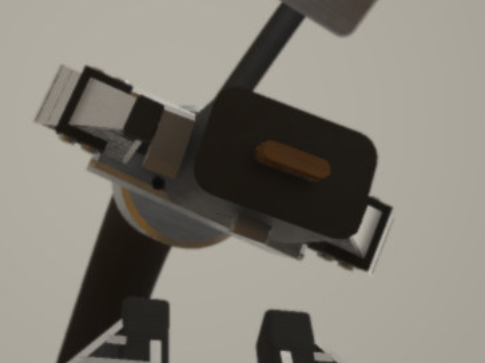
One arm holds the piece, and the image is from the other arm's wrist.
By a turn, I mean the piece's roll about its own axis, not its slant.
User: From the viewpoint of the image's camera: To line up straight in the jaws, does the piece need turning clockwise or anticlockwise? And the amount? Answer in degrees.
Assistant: 5° clockwise
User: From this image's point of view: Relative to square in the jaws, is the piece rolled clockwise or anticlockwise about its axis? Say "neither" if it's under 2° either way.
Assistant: anticlockwise
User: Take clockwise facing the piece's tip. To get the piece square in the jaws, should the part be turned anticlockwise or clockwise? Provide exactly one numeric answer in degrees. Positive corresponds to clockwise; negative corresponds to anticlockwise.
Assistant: 5
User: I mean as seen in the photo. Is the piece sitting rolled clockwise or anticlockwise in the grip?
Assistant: anticlockwise
